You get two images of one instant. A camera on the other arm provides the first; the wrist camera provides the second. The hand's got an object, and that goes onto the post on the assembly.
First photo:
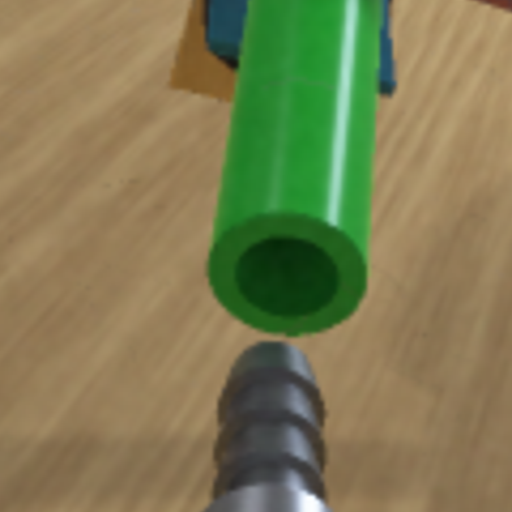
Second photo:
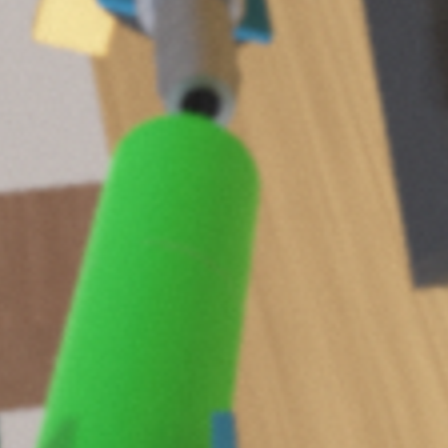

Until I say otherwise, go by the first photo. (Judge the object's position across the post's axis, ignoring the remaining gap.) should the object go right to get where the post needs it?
no
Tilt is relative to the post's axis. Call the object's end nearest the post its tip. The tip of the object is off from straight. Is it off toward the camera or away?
away
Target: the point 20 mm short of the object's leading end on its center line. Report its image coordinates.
x=302, y=129
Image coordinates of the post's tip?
x=271, y=376
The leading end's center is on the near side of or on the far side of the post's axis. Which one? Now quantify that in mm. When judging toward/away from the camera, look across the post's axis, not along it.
1.9 mm to the near side
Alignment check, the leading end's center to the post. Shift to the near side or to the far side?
far side
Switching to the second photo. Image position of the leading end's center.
x=185, y=179
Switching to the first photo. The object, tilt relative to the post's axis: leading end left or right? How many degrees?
4 deg left
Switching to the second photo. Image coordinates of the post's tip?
x=200, y=105
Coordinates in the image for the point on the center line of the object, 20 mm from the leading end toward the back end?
x=155, y=330
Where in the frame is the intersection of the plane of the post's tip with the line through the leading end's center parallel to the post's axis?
x=179, y=111
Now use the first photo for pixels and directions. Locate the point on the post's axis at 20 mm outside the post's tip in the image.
x=275, y=238
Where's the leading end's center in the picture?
x=286, y=277
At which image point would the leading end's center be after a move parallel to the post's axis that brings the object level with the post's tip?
x=285, y=357
